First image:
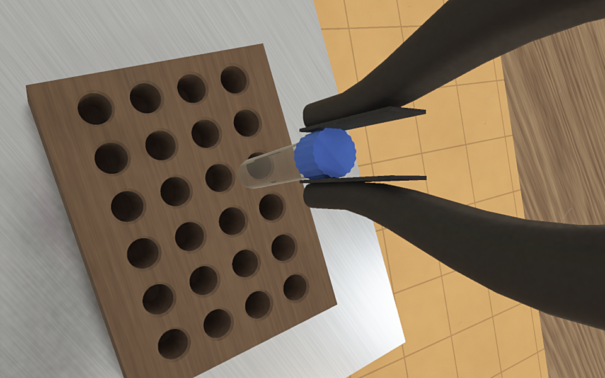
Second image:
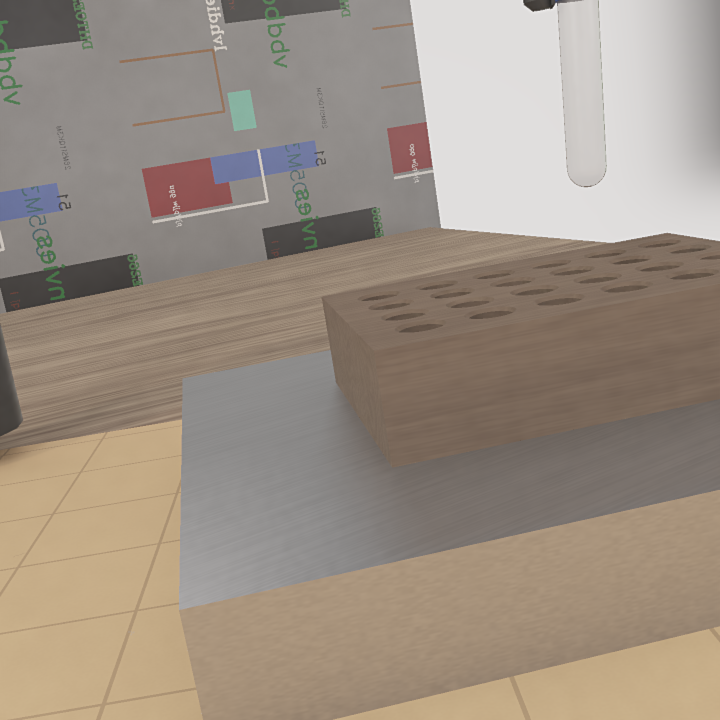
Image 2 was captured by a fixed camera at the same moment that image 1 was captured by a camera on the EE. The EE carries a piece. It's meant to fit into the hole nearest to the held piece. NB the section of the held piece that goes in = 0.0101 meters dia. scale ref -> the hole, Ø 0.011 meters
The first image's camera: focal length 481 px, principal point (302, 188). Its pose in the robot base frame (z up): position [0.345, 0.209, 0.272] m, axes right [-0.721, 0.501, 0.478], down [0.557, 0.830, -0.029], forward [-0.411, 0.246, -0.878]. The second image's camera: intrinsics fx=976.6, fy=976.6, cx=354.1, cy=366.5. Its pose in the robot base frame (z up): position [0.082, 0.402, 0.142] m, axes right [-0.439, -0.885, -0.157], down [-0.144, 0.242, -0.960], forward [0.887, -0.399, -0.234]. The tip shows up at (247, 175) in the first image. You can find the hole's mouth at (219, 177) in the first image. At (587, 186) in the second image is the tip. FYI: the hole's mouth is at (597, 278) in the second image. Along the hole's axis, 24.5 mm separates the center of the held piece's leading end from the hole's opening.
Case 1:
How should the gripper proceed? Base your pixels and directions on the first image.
Swing the piece's back end 3° down in the image, pivoting on its tip. Move the piece 2 mm closer to the camera. Then slide it straight in.
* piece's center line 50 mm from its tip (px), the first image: (322, 155)
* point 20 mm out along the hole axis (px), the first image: (238, 175)
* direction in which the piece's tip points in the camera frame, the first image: [-0.48, 0.07, 0.87]
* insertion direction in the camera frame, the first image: [-0.48, 0.03, 0.88]
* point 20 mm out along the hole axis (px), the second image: (589, 203)
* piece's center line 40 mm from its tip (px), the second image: (579, 25)
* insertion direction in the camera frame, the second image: [0.16, 0.96, 0.23]
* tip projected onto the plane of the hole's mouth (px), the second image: (597, 279)
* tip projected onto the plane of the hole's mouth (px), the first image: (223, 178)
